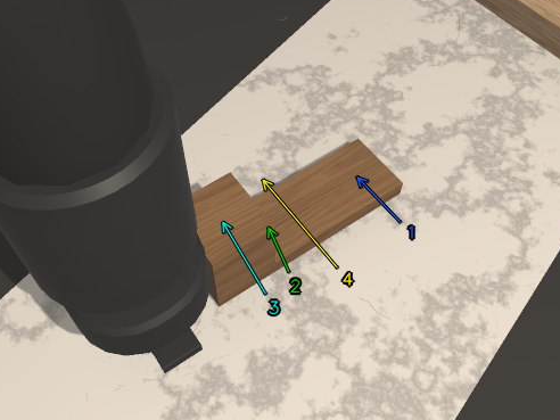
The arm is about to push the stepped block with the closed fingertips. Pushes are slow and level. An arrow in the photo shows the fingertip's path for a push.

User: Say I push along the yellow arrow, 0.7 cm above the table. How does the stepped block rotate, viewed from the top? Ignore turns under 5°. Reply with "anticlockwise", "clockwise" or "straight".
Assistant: anticlockwise
